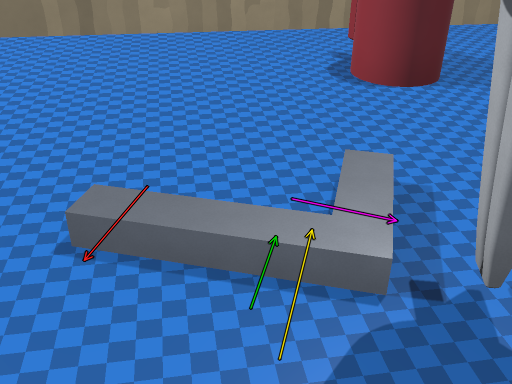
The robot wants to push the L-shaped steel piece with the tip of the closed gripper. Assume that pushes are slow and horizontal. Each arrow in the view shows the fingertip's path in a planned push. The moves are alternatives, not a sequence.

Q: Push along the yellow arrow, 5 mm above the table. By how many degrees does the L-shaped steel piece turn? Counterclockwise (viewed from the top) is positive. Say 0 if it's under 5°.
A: 25

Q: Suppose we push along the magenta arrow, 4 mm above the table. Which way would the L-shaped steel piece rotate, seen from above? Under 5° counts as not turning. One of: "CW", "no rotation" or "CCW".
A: CW
